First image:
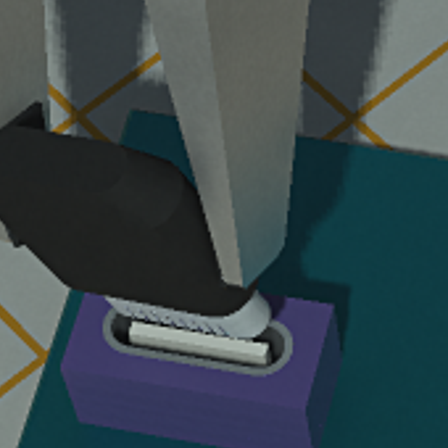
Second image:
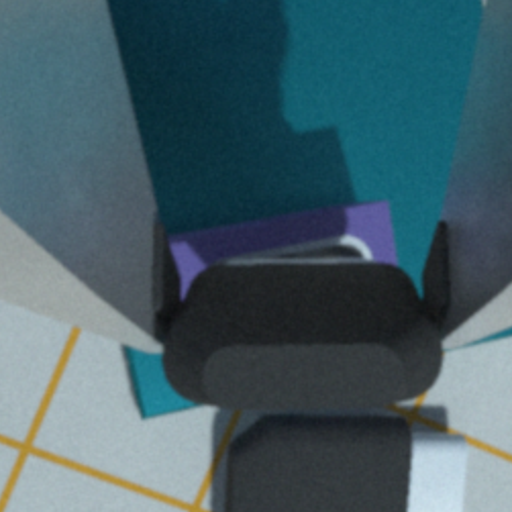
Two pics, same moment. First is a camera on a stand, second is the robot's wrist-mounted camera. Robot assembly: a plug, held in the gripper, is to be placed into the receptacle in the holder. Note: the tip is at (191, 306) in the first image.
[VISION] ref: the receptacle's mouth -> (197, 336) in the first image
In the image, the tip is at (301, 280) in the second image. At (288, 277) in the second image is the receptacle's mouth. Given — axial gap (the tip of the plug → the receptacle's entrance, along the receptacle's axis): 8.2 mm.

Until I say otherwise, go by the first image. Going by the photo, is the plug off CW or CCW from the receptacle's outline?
It's off 8° CW.

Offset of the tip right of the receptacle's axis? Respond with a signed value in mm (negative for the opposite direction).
0.1

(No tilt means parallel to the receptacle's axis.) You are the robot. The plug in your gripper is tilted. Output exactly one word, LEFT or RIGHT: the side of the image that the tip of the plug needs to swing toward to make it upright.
LEFT

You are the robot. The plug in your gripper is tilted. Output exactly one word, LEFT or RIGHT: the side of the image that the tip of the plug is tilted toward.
RIGHT

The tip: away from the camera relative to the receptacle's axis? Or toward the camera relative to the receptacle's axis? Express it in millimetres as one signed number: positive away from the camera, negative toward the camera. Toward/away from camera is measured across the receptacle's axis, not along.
-0.1

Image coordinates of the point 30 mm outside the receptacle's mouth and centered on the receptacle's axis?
(169, 222)

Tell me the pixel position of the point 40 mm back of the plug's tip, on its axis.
(63, 169)

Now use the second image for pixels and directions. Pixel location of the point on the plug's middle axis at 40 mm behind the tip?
(303, 368)

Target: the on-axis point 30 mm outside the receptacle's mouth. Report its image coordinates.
(342, 293)

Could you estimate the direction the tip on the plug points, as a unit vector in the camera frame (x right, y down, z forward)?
[-0.04, -0.36, 0.93]

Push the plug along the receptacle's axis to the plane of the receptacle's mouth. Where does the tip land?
(289, 277)

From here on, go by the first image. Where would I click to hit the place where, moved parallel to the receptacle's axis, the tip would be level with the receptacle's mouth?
(198, 336)
